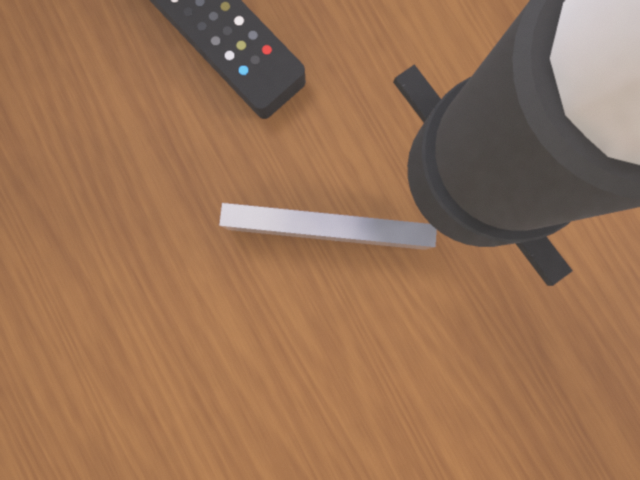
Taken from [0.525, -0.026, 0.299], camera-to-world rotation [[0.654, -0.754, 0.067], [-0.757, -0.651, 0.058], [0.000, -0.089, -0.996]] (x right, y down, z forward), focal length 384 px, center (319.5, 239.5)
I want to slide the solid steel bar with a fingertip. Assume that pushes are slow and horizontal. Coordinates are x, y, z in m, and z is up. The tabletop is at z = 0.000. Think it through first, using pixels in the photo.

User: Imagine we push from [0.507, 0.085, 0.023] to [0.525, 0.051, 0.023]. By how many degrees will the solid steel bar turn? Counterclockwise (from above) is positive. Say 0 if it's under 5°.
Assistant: Center of mass: [327, 227]
Path: [188, 193] to [240, 205]
The line of the push goes through the center of mass.
That leaves almost no lever to turn it.
Answer: 0
